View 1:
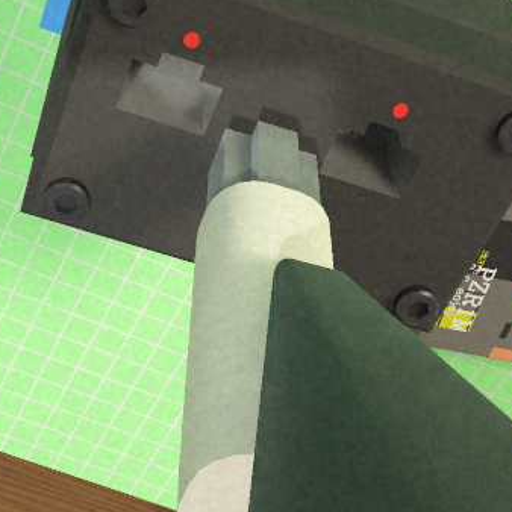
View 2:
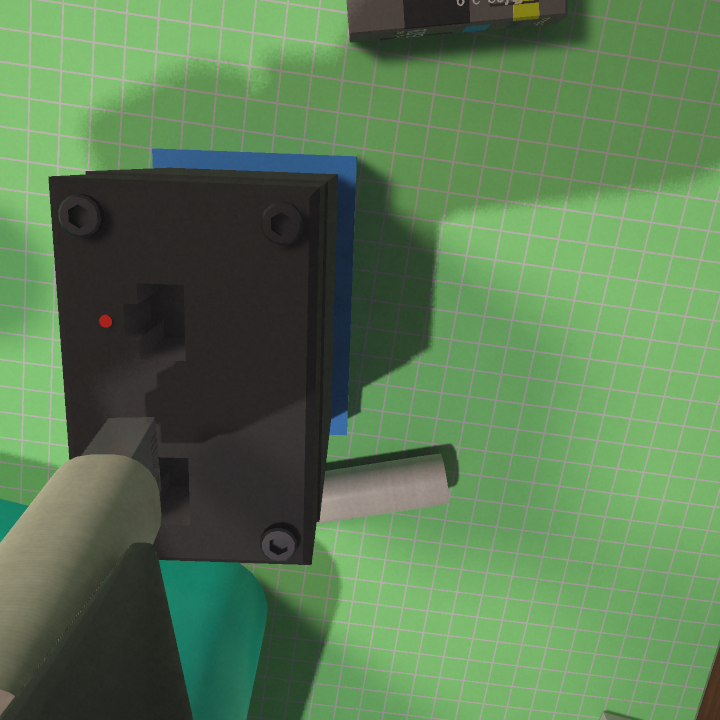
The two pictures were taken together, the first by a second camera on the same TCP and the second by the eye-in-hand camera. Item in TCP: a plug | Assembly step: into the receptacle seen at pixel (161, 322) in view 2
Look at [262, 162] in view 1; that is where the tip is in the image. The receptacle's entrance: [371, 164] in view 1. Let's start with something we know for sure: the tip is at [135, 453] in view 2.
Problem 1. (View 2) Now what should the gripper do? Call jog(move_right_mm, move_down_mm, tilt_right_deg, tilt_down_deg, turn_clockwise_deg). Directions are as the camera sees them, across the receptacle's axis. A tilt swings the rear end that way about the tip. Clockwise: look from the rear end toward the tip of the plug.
jog(1.8, -17.1, -3, -2, 2)
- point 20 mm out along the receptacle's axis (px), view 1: [394, 246]
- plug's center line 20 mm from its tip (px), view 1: [262, 260]
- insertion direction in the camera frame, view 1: [0.02, -0.58, 0.81]
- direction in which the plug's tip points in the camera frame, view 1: [0.06, -0.61, 0.79]
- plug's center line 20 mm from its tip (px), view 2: [96, 522]
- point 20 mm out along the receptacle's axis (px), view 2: [121, 355]
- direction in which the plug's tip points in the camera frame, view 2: [-0.05, -0.30, 0.95]
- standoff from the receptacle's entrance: 12.0 mm
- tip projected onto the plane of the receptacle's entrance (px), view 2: [157, 424]
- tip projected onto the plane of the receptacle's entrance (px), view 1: [256, 118]
